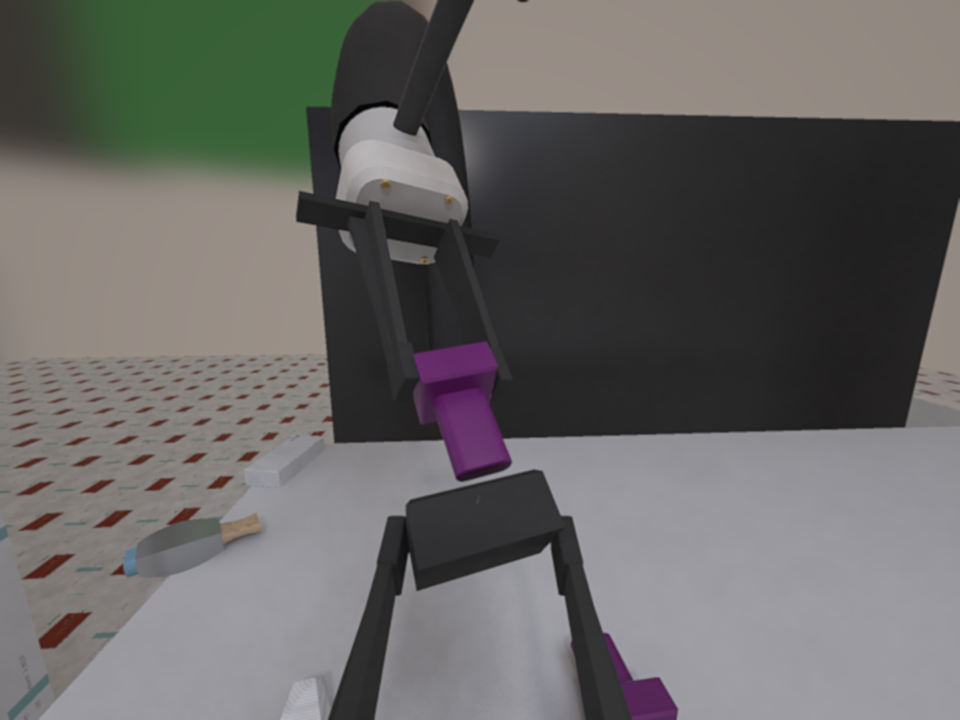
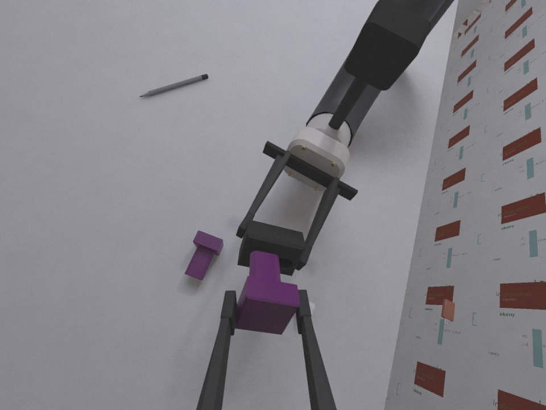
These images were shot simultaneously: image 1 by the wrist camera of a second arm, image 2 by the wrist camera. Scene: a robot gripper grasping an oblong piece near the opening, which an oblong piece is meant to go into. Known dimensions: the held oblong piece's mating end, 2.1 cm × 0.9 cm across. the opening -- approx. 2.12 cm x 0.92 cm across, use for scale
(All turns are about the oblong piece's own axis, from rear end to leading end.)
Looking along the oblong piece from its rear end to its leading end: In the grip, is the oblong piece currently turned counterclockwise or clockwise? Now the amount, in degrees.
Clockwise, 17°
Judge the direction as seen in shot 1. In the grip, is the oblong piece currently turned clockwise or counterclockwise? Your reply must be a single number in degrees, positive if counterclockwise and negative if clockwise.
+17
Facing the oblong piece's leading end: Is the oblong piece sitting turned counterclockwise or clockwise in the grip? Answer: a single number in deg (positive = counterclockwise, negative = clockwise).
+17
